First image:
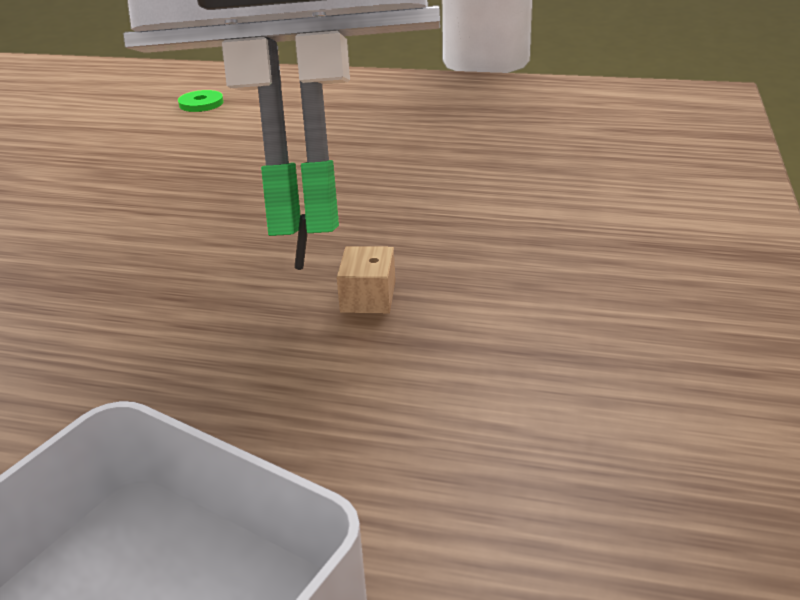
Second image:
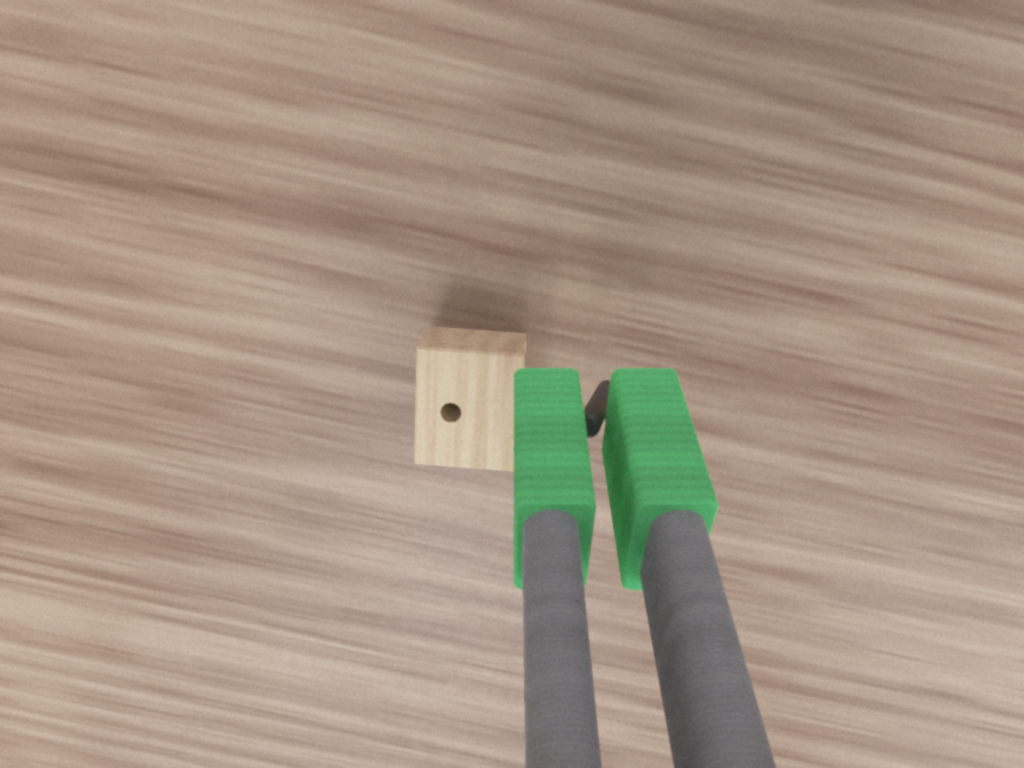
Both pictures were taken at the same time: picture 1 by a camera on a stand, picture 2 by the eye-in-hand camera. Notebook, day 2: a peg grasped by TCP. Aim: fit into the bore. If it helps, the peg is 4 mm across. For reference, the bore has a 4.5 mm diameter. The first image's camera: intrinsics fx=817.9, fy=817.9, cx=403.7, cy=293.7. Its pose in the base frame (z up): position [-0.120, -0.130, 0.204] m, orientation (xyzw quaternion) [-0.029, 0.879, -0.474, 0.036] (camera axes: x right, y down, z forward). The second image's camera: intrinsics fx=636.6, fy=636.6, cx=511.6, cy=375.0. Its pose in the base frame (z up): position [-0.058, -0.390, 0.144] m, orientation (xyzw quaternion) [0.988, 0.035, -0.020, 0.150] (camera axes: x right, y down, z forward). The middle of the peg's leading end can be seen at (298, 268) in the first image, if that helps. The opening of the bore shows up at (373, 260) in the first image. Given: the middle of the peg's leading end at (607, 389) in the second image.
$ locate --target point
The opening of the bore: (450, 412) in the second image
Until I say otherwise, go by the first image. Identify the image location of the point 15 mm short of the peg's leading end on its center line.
(302, 240)
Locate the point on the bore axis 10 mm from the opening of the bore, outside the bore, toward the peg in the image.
(372, 240)
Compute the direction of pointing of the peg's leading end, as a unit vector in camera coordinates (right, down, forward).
[-0.17, 0.77, 0.61]
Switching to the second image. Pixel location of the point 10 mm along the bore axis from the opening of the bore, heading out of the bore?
(443, 430)
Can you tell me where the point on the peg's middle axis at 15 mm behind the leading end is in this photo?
(597, 407)
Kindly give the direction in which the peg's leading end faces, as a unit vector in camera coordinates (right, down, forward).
[0.26, -0.21, 0.94]
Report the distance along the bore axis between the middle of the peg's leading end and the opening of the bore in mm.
0.5 mm
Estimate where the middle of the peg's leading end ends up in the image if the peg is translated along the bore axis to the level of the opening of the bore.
(607, 388)
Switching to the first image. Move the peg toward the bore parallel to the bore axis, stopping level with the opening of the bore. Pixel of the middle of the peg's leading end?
(298, 268)
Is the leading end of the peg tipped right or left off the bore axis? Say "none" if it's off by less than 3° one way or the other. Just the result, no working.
left
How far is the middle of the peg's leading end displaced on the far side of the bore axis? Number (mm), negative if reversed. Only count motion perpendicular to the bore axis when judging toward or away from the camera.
-1.4
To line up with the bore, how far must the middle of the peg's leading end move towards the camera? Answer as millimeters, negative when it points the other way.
-1.4
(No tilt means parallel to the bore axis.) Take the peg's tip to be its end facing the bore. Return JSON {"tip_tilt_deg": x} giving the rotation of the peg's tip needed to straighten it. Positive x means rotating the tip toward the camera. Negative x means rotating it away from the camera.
{"tip_tilt_deg": 6}
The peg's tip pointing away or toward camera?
away
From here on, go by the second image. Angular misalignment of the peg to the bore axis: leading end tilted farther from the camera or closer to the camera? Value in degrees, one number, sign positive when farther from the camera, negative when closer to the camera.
+4
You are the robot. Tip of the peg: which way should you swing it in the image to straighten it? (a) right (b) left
b
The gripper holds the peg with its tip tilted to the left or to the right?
The tip is tilted to the right.
